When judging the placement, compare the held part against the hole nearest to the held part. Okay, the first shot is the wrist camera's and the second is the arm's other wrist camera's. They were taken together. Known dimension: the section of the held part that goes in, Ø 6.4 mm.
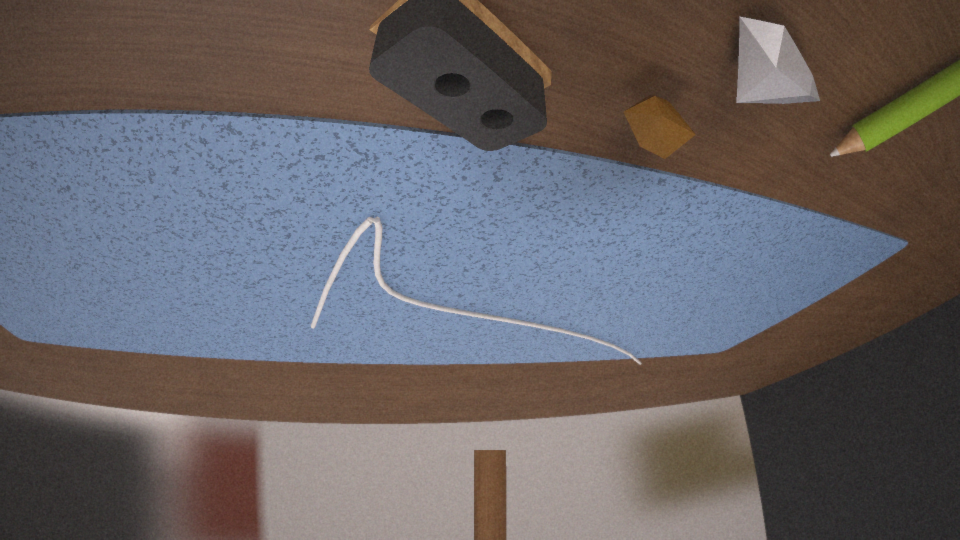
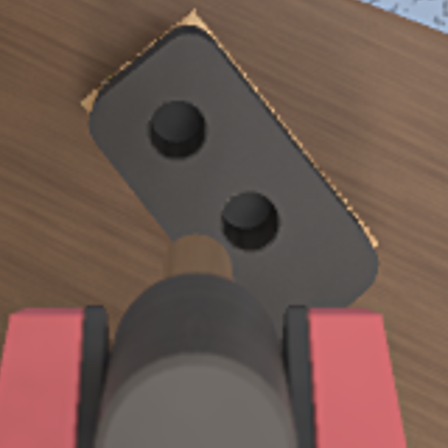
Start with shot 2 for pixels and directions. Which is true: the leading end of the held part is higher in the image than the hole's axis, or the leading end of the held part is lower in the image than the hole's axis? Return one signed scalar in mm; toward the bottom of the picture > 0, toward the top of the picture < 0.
-1.1

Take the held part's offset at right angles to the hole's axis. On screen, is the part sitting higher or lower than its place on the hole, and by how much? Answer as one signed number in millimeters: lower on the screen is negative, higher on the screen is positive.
+1.1 mm

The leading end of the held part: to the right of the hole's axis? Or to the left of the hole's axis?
Right

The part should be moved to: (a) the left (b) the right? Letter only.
a

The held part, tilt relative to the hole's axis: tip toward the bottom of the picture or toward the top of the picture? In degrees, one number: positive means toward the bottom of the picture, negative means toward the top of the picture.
-1

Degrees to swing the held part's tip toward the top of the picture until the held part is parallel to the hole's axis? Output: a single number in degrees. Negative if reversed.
-1

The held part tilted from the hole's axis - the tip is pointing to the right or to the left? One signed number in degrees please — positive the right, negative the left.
1

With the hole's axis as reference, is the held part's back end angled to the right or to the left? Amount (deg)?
1° left
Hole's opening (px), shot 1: (496, 120)
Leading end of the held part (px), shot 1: (489, 450)
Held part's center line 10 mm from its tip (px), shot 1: (490, 499)
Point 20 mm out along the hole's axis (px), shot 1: (497, 187)
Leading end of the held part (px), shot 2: (195, 271)
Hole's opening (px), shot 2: (177, 130)
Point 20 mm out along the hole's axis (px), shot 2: (178, 157)
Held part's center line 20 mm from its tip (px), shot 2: (195, 349)
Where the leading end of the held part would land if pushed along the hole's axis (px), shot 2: (187, 122)
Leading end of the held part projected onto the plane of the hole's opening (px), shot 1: (491, 123)
